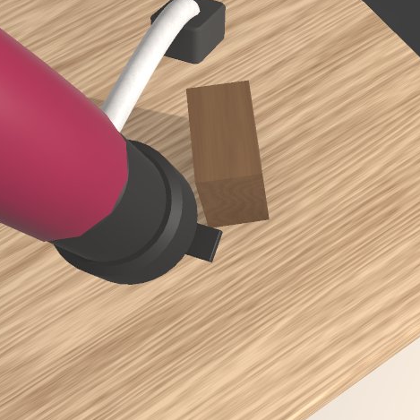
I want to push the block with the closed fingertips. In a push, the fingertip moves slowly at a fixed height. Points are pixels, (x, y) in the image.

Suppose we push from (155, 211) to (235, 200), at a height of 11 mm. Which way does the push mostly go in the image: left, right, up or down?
right

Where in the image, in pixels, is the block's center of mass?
(228, 155)

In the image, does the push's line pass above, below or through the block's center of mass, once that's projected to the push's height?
Below it

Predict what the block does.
It slides, and turns counterclockwise by about 30° (seen from above).
